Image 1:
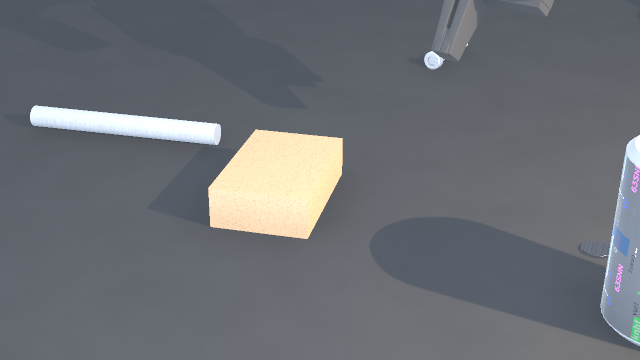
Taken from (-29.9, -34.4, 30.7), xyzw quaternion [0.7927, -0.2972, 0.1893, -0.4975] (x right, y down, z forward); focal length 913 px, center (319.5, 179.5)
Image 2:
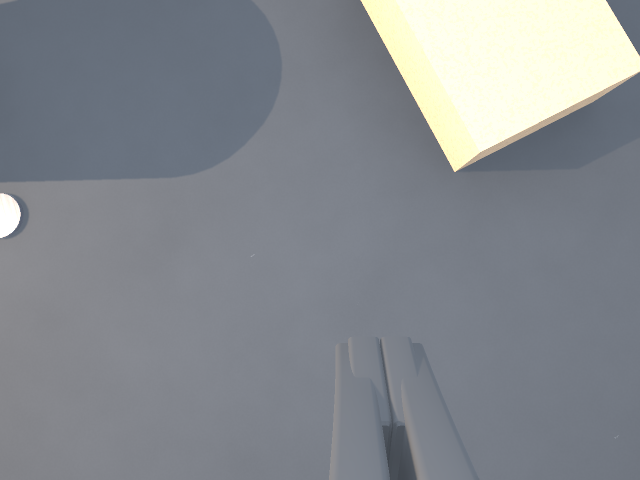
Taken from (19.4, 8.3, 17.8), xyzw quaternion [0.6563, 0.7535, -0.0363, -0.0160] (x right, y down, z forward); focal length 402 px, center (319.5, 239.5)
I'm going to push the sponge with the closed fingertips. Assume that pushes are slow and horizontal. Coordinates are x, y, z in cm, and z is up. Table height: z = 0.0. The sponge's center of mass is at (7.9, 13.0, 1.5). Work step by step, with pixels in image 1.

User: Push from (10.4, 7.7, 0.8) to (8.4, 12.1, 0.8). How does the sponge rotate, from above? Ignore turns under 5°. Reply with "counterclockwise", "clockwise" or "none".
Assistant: Center of mass: (279, 180)
Path: (353, 203) to (293, 191)
Looking along the push, its line passes 0.1 cm right of the center of mass.
That leaves almost no lever to turn it.
Answer: none
